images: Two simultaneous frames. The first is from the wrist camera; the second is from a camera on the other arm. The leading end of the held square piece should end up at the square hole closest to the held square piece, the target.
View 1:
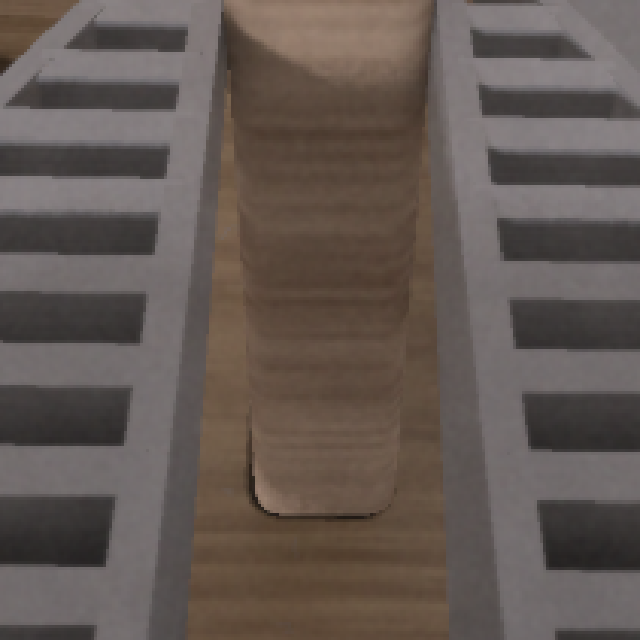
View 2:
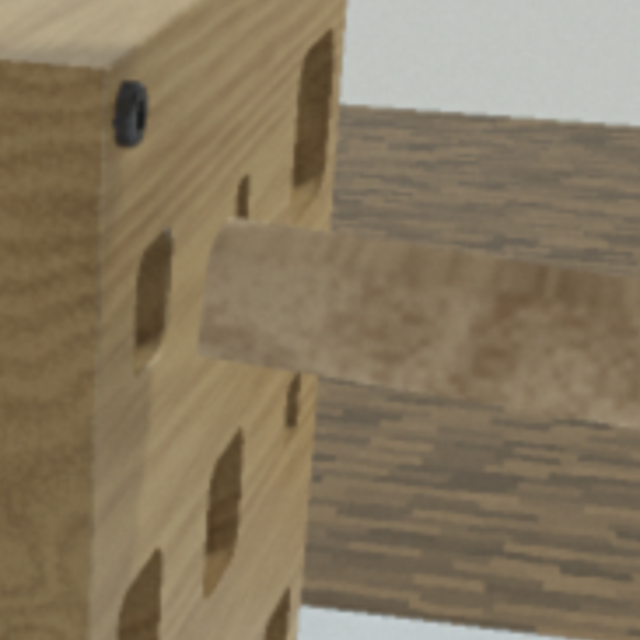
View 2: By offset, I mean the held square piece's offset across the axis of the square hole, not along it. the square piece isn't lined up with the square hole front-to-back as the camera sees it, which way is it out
forward, toward the camera

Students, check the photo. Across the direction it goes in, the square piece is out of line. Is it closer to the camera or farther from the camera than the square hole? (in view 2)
Closer

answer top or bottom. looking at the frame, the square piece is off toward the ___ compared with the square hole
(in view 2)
top

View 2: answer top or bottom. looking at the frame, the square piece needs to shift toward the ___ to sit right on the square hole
bottom

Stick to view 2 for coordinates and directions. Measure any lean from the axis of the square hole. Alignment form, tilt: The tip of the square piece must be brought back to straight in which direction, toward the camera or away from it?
The tip must be brought back 4° away from the camera.

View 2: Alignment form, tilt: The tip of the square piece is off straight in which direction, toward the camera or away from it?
The tip is off straight by 4° toward the camera.

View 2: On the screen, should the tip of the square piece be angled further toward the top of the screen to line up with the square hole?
No

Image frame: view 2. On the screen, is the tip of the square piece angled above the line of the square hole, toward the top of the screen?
Yes

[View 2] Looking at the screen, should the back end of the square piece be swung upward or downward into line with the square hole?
upward
